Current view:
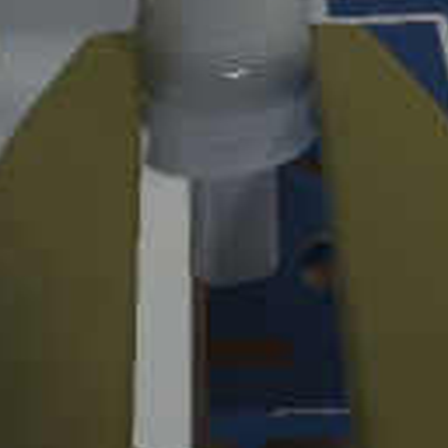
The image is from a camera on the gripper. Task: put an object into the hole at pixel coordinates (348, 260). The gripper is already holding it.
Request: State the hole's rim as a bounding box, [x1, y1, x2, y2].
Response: [299, 233, 397, 288]

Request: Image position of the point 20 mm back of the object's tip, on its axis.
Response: [228, 113]

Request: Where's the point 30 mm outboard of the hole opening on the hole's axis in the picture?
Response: [350, 28]

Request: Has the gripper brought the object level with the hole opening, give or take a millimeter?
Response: yes

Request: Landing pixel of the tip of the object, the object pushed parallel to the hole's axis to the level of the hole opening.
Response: [235, 262]

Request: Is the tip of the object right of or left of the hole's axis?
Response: left

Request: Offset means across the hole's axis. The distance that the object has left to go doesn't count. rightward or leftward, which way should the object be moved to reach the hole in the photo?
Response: rightward

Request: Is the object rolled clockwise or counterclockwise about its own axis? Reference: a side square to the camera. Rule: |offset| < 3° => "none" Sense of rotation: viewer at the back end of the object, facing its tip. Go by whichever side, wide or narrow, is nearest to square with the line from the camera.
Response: counterclockwise

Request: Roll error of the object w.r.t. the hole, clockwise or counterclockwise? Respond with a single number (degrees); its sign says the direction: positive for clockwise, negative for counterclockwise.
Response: -11

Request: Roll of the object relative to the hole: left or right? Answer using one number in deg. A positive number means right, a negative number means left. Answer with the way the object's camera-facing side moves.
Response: +11

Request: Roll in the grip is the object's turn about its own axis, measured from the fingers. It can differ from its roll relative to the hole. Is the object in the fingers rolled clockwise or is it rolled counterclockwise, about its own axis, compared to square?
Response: counterclockwise

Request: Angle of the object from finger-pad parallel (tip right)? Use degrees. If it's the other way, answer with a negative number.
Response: 0

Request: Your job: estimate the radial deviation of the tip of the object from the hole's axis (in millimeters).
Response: 11.5
